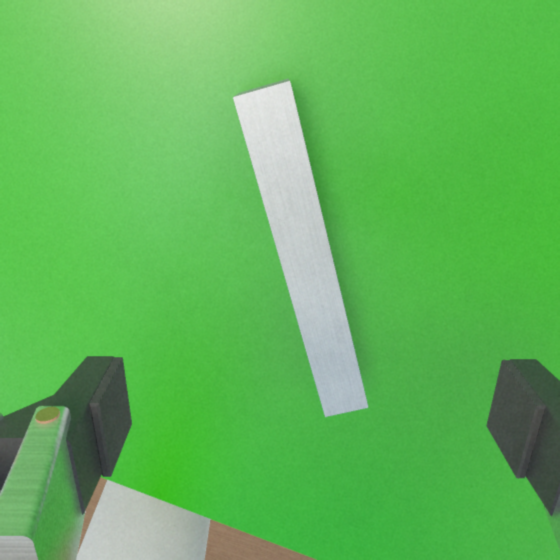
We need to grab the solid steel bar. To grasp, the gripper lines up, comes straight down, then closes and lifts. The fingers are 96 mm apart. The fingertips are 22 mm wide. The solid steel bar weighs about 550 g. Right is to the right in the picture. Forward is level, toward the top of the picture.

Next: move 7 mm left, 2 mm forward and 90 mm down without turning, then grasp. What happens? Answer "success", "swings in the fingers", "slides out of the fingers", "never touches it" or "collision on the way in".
success

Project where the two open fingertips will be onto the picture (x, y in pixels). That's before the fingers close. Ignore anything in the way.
(169, 258) and (393, 260)

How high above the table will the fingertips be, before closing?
8 mm
